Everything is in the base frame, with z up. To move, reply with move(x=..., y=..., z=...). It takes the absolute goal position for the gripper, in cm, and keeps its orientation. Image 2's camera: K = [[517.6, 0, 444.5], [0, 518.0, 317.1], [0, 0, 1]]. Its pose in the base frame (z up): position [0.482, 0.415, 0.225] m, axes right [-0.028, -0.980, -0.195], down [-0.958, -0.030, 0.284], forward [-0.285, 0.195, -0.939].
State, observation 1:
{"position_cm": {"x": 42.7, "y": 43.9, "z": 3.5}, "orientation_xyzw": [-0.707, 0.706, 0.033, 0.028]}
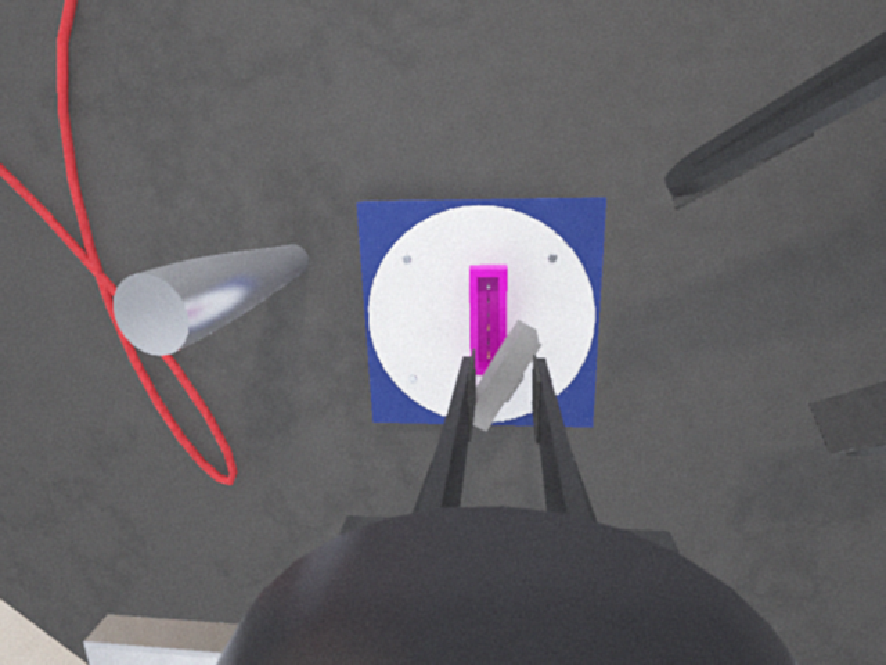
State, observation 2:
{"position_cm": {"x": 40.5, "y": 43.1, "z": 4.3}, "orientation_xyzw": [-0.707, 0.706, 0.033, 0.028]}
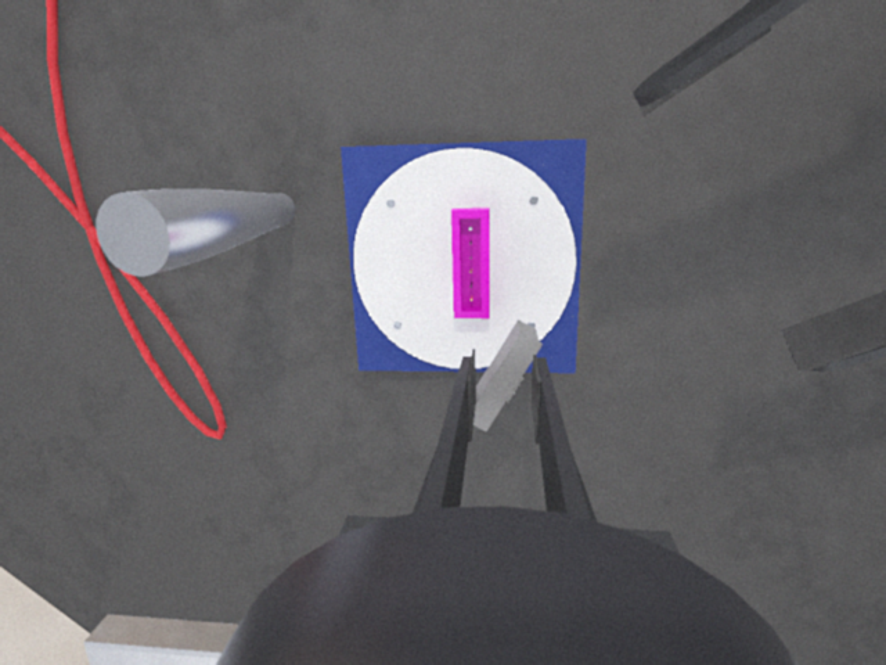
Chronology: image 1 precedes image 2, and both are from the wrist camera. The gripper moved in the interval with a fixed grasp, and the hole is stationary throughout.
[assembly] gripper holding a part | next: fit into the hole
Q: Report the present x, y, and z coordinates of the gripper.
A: {"x": 40.5, "y": 43.1, "z": 4.3}
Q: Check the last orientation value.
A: [-0.707, 0.706, 0.033, 0.028]
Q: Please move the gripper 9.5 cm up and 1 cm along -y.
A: move(x=40.5, y=42.1, z=13.8)
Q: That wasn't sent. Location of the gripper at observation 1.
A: {"x": 42.7, "y": 43.9, "z": 3.5}
